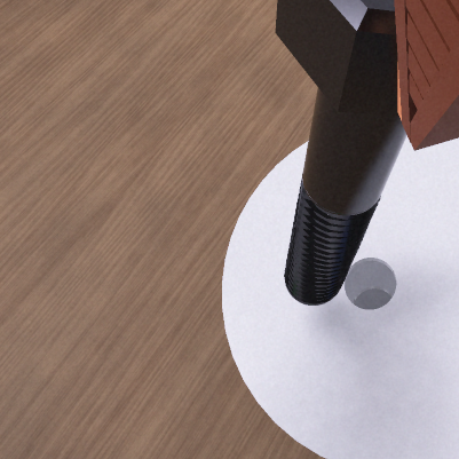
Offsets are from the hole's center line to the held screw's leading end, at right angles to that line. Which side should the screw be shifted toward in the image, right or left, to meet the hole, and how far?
Right, 18.8 mm

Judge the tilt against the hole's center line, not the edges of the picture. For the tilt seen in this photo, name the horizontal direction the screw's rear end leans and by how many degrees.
Right, 15°

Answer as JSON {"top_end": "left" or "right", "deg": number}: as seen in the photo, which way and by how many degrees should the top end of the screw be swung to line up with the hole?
{"top_end": "left", "deg": 15}
